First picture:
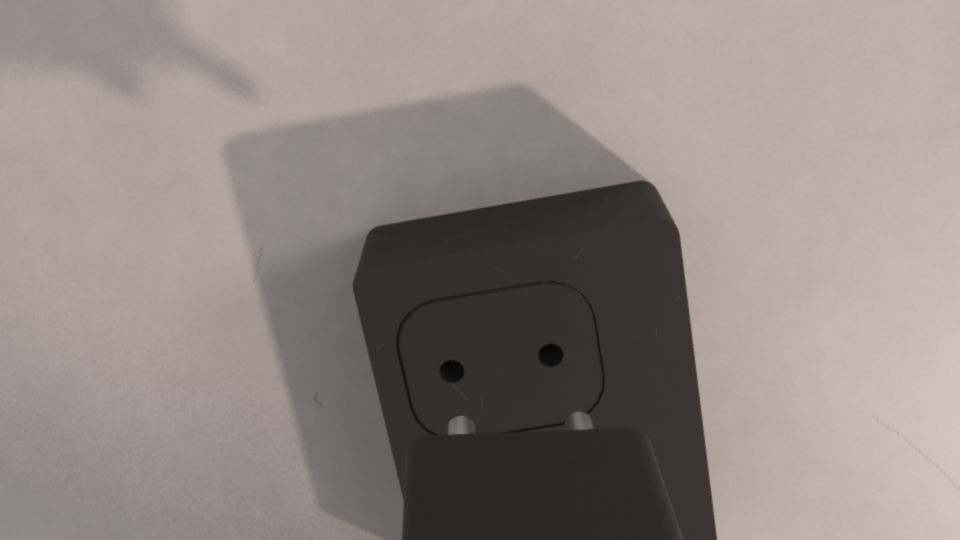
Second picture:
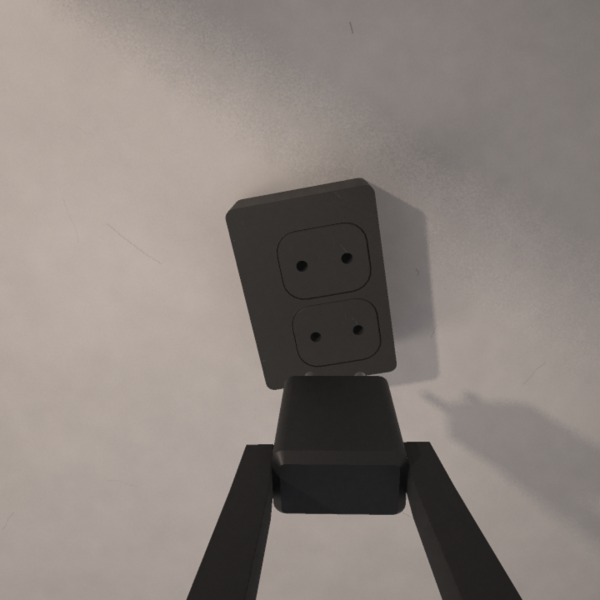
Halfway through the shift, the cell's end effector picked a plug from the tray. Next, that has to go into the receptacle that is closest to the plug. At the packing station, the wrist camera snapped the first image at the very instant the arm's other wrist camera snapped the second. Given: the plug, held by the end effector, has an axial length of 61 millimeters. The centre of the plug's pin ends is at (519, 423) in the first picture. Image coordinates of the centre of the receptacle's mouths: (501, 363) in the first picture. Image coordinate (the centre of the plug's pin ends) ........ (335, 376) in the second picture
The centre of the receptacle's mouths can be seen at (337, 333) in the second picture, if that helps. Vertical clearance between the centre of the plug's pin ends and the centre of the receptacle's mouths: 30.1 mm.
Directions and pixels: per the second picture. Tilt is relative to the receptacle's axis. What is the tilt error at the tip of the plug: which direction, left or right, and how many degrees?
Right, 2°

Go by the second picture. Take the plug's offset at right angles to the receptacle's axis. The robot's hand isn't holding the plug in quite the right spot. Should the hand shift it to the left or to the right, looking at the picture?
It should shift it to the right.

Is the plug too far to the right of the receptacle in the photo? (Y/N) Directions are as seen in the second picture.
N

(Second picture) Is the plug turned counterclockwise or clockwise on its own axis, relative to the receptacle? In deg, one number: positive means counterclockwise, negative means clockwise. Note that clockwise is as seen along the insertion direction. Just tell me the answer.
-9

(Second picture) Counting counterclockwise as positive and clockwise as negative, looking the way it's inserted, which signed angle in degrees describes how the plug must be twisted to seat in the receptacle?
9°

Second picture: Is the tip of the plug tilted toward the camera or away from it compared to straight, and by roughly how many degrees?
Away from the camera, 3°

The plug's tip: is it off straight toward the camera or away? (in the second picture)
Away, by 3°.

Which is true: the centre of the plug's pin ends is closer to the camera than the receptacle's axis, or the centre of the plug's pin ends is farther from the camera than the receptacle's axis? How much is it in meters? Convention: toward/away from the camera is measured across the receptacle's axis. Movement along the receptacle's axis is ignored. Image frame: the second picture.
0.0034 m farther

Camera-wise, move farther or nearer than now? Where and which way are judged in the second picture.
Nearer

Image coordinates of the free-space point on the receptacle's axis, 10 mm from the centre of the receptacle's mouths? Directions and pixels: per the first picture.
(502, 387)

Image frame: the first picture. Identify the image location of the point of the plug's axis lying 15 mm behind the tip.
(526, 476)

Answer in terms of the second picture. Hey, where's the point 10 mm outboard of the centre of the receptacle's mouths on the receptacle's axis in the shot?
(338, 343)

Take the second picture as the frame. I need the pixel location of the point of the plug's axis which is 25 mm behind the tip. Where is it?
(336, 412)

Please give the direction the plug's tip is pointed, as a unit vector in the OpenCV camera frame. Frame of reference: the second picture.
[0.04, -0.32, 0.95]

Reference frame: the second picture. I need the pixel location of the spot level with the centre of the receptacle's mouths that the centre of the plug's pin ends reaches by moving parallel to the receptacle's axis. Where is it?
(331, 341)

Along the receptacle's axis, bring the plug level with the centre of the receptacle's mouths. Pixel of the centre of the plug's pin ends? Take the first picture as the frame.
(514, 345)
